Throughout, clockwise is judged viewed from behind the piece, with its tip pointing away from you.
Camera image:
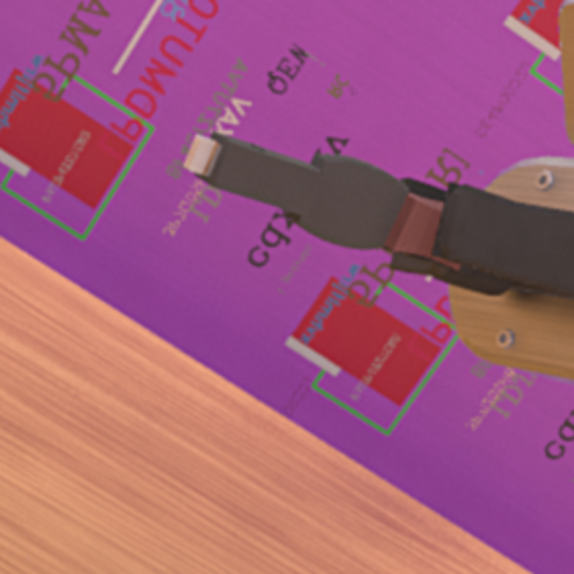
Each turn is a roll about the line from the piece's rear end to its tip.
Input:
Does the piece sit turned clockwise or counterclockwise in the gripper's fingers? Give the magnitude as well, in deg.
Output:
Counterclockwise, 17°
